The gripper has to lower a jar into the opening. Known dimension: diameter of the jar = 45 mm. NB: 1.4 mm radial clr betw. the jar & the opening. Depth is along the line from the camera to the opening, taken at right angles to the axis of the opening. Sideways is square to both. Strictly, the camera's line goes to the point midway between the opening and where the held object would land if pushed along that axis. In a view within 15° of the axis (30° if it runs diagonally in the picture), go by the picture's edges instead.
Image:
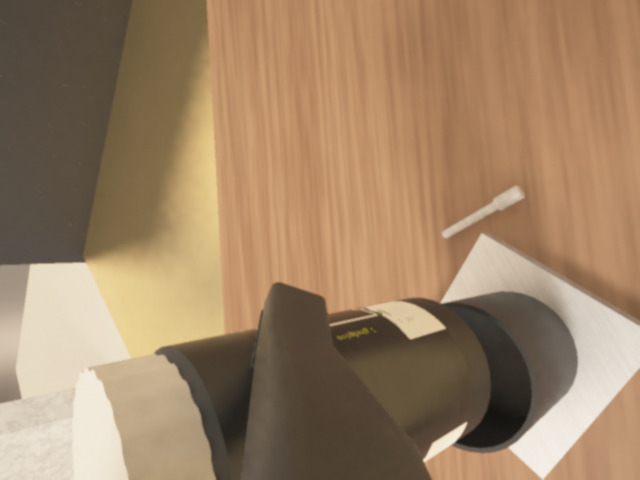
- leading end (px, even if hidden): (427, 364)
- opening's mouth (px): (458, 375)
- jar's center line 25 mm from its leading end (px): (377, 384)
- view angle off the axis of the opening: 30.6 deg
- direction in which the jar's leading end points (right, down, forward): [0.75, -0.03, 0.66]
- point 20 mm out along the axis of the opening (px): (429, 390)
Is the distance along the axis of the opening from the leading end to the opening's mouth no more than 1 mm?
no
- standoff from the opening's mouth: 15.3 mm
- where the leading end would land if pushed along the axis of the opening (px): (449, 355)
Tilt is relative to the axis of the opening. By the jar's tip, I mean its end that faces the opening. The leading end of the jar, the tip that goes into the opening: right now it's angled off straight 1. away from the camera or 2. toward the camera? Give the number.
2
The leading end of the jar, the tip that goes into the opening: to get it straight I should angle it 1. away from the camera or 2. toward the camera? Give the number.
1
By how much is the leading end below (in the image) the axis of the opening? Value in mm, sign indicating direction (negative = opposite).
-7.1
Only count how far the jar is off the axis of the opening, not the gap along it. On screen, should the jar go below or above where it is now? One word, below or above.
below
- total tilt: 4.6 deg
